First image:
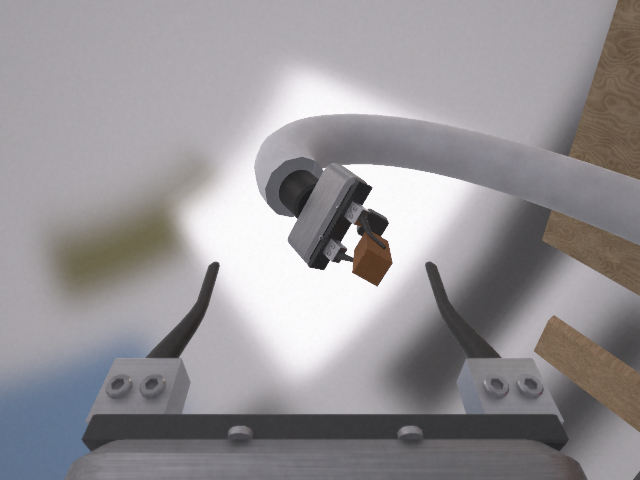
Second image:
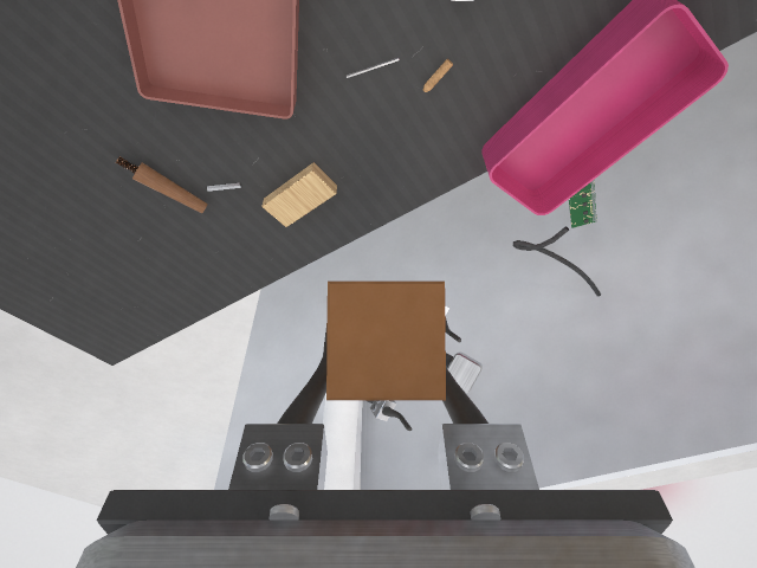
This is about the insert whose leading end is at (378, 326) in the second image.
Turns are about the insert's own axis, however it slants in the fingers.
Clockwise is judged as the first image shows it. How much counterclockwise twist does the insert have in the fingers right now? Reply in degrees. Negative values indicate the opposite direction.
0
